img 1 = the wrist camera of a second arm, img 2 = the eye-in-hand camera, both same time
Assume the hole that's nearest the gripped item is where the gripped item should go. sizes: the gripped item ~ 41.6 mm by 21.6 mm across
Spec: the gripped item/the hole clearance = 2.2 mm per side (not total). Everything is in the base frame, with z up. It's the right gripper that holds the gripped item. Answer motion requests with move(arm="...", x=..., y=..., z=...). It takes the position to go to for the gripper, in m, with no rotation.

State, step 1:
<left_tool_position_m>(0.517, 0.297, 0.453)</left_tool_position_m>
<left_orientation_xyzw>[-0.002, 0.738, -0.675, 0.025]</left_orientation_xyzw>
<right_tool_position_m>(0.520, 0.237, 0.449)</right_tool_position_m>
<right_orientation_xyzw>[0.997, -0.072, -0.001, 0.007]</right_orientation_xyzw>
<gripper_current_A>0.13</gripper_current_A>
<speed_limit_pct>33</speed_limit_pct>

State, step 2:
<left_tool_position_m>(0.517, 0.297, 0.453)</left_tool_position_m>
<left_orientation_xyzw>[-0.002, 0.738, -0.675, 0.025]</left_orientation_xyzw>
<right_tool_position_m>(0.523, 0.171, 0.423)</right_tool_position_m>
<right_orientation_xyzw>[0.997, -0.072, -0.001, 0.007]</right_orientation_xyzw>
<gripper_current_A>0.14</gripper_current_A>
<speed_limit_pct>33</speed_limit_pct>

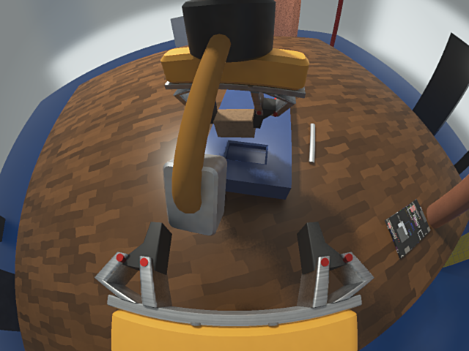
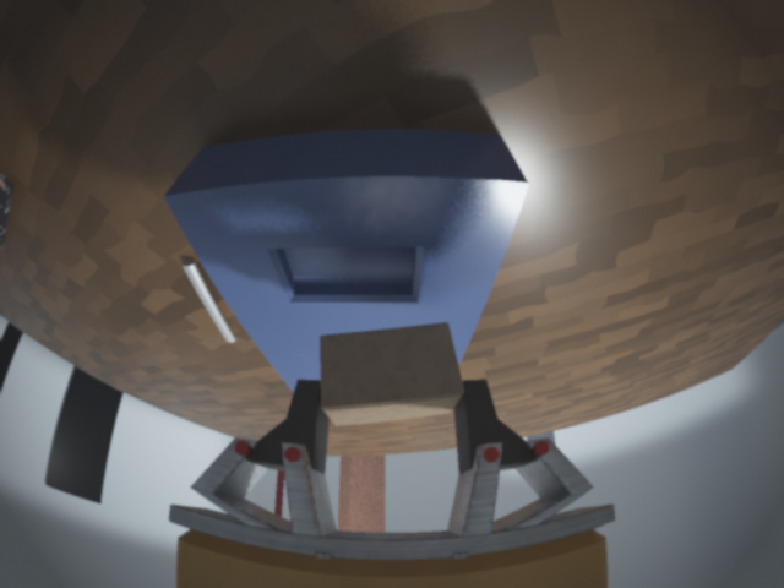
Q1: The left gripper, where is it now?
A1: (0.517, 0.297, 0.453)
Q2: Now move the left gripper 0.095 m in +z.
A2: move(arm="left", x=0.517, y=0.297, z=0.548)
